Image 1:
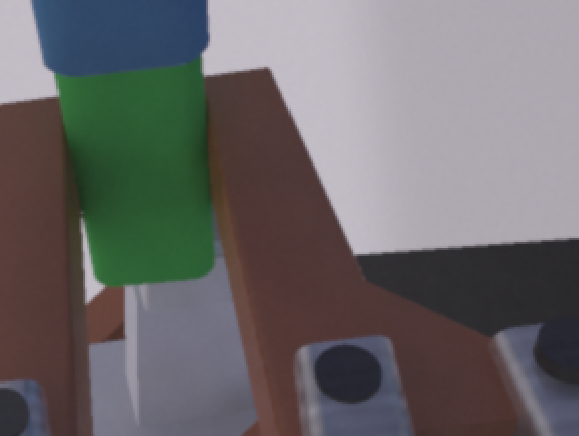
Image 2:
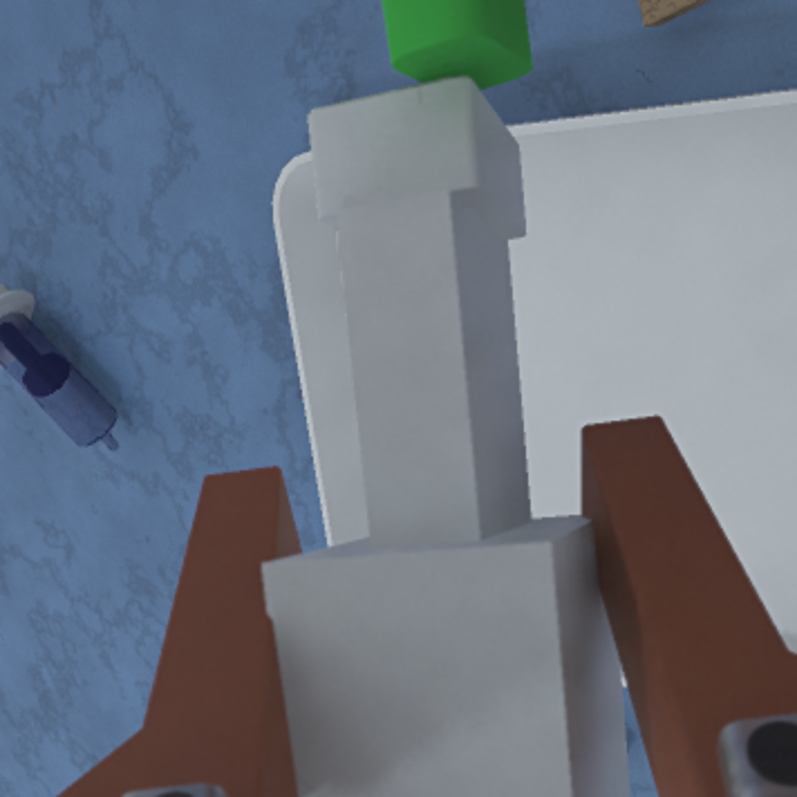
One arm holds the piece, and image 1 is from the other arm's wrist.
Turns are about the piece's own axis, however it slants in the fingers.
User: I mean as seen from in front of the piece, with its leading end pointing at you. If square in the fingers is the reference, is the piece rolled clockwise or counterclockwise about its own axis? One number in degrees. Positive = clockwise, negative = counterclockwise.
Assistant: 16

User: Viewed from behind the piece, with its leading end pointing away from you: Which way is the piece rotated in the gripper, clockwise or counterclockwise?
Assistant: counterclockwise
